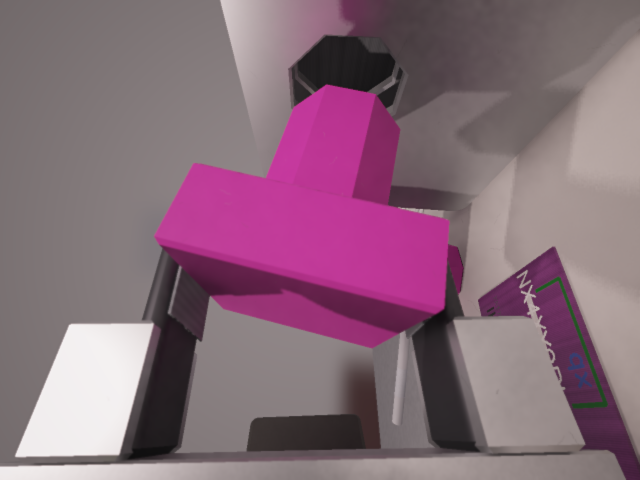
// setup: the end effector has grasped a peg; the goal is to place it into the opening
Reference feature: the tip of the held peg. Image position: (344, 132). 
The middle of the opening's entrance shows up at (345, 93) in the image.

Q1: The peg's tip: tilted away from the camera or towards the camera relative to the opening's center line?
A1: Away

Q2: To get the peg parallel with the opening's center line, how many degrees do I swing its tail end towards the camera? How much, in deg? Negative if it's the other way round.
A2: -4

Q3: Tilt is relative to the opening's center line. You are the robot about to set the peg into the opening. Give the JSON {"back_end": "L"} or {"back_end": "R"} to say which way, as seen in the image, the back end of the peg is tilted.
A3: {"back_end": "L"}

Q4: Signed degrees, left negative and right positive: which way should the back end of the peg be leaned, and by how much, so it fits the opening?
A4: +9°

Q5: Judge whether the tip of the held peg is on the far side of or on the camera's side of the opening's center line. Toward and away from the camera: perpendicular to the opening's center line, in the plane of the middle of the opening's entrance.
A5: Far side

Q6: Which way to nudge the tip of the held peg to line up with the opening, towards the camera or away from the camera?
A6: Towards

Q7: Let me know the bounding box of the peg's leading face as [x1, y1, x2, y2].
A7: [298, 87, 394, 167]

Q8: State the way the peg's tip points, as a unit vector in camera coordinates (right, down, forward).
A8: [0.25, -0.87, 0.42]

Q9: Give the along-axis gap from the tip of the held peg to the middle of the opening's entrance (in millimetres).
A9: 13.8 mm

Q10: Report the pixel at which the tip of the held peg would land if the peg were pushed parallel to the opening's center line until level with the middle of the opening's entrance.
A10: (345, 104)
